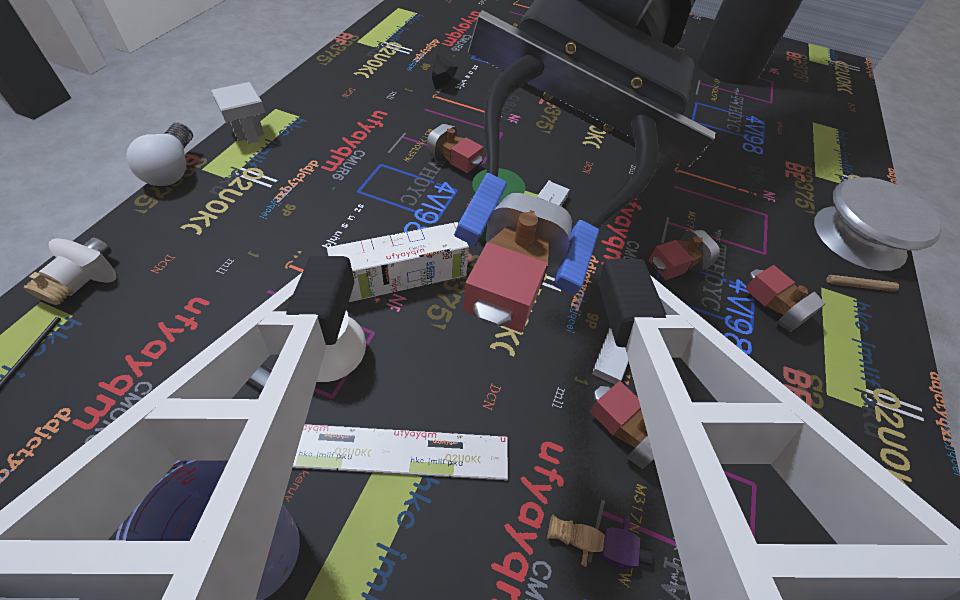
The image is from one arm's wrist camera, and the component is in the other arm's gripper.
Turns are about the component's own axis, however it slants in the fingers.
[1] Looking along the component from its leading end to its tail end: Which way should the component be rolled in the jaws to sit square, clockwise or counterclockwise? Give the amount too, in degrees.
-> clockwise, 13°
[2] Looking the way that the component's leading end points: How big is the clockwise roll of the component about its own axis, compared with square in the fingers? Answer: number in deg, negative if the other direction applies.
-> +13
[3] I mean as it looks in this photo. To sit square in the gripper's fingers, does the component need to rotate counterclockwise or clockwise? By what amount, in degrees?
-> clockwise, 13°
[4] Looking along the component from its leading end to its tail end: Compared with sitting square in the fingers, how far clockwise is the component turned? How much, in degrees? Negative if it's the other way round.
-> -13
